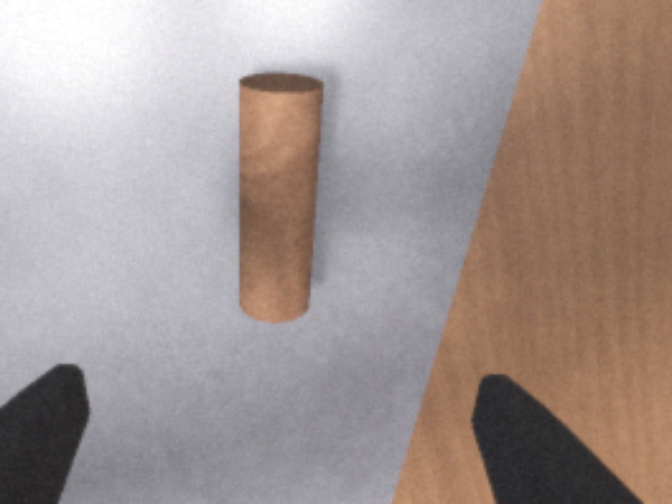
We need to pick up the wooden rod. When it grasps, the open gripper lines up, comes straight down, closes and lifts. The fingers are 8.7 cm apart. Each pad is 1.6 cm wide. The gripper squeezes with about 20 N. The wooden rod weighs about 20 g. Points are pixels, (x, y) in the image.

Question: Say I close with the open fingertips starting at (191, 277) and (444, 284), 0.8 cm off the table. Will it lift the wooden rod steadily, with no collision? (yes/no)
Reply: yes
